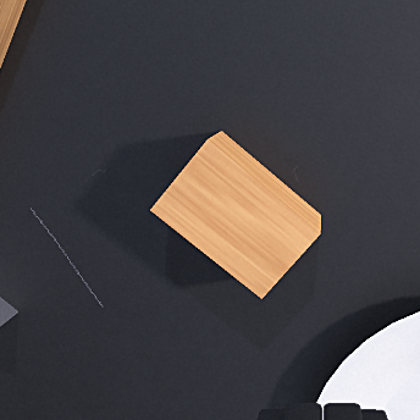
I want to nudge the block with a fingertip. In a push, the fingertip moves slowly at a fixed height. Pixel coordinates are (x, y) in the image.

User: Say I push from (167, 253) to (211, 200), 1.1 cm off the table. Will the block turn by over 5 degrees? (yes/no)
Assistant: yes
